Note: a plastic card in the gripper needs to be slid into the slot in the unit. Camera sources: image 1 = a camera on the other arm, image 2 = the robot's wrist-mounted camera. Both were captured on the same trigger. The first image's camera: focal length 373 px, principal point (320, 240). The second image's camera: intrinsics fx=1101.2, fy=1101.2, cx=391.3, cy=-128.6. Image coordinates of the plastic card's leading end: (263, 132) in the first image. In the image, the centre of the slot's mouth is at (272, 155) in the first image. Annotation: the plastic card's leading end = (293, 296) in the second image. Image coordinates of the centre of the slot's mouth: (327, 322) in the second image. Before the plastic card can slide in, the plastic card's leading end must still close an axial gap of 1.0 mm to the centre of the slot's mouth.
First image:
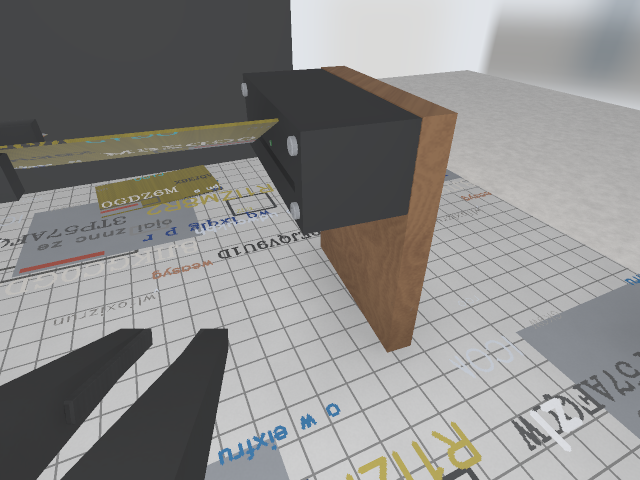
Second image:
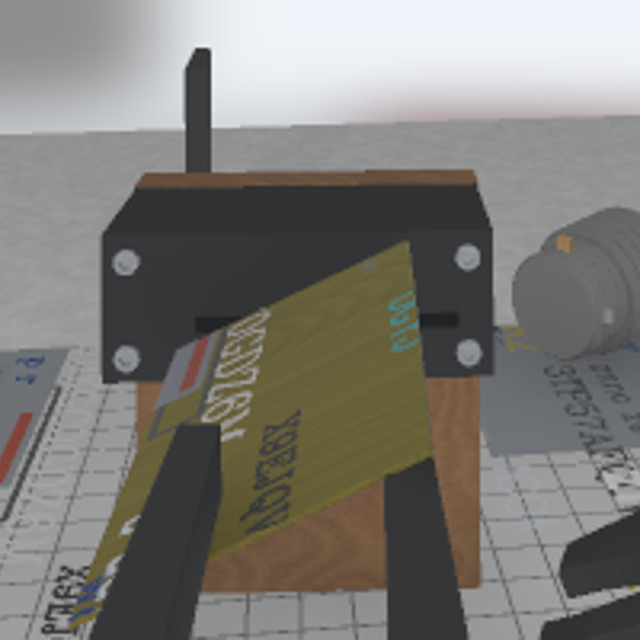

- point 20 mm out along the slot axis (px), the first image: (215, 162)
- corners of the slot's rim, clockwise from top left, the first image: (255, 127), (294, 182), (295, 192), (256, 135)
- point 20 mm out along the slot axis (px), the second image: (324, 363)
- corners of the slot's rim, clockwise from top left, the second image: (195, 316), (459, 312), (459, 327), (195, 332)
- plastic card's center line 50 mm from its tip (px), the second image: (273, 410)
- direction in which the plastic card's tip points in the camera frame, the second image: [-0.02, 0.00, 1.00]
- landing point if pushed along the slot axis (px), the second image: (293, 294)
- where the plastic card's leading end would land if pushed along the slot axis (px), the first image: (266, 132)
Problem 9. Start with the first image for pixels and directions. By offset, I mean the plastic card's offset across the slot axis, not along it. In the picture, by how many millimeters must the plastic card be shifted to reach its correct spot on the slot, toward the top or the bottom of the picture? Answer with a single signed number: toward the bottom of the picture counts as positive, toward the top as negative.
+8.1 mm
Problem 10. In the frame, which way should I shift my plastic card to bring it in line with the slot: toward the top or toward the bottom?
bottom
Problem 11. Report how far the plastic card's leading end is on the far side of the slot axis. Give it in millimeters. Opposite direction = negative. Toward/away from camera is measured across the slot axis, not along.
4.7
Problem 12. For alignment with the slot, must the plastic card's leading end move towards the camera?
yes
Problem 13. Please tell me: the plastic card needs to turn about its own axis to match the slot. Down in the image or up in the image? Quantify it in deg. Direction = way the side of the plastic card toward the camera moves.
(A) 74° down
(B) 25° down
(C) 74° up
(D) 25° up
B
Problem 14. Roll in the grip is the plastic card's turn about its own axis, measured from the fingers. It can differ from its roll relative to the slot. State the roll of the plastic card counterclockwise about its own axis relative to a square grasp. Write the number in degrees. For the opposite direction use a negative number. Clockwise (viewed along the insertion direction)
25
